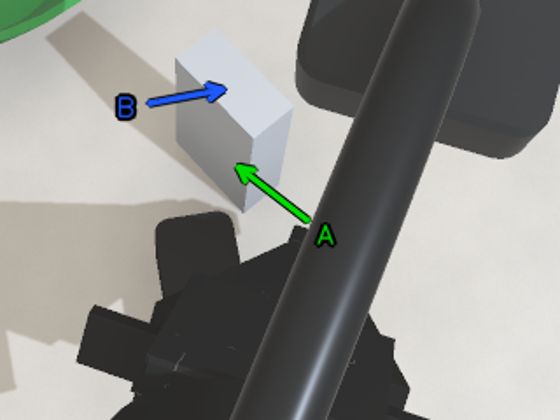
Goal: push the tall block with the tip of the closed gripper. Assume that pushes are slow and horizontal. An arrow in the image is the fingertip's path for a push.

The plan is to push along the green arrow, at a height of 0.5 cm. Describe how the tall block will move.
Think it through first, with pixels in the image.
The push goes from [307, 220] to [238, 167].
In the image, it goes mostly left.
The center of mass is at [230, 125]. Projected to the push's height, it's at [227, 158].
The push's line passes through the center of mass.
Pushing left, through the center of mass, slides it with almost no turn.
Answer: It slides along with almost no turn.
